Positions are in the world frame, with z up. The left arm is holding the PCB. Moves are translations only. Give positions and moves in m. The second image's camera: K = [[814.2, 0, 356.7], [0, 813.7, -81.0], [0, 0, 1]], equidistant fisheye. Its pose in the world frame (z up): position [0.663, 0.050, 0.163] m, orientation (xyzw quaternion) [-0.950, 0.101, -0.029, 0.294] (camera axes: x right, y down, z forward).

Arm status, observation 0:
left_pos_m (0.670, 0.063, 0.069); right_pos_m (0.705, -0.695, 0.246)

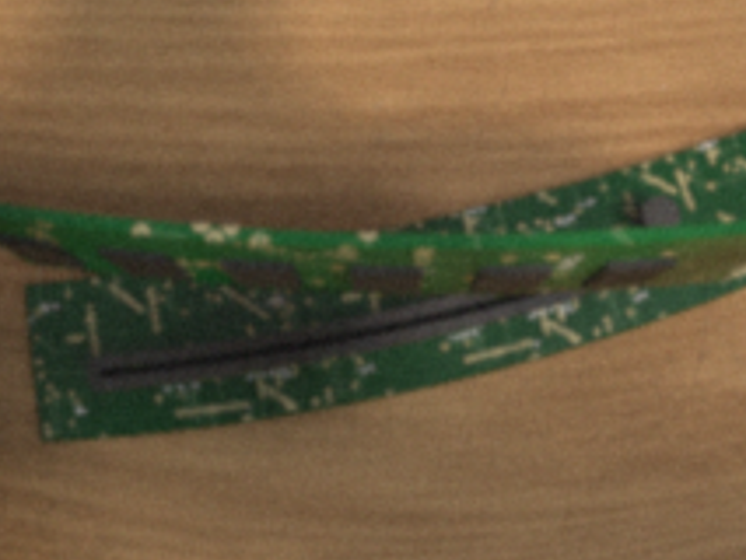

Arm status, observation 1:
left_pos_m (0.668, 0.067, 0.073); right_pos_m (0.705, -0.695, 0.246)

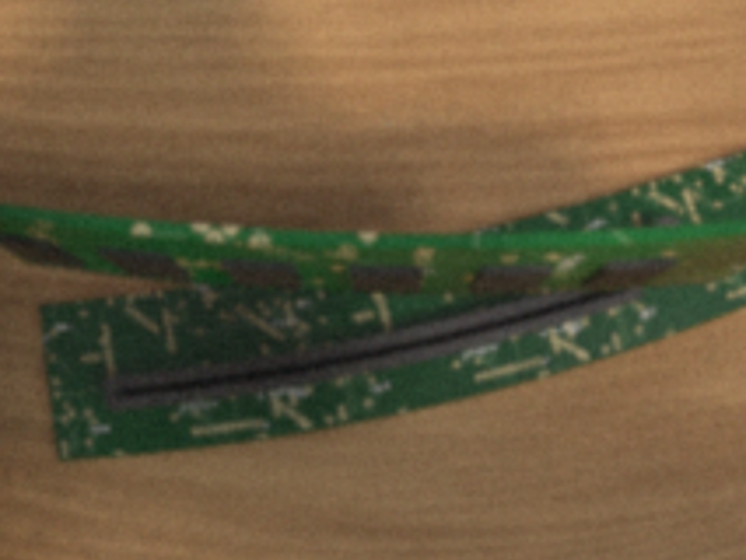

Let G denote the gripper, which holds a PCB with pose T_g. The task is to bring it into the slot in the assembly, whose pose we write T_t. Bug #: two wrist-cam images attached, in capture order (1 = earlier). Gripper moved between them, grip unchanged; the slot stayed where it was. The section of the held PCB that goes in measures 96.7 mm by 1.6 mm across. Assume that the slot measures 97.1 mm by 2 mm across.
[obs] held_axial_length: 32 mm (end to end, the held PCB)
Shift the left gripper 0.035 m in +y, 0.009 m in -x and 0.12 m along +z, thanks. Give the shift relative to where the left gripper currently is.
(-0.009, 0.035, 0.120)
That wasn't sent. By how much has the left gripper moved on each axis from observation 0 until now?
(-0.002, 0.004, 0.004)
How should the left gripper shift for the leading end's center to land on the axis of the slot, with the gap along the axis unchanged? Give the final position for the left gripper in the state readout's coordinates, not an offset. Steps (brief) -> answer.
Now at (0.668, 0.067, 0.073)
Move by (0.000, -0.006, 0.000)
x: 0.668 + 0.000 = 0.668
y: 0.067 - 0.006 = 0.061
z: 0.073 + 0.000 = 0.073
=> (0.668, 0.061, 0.073)
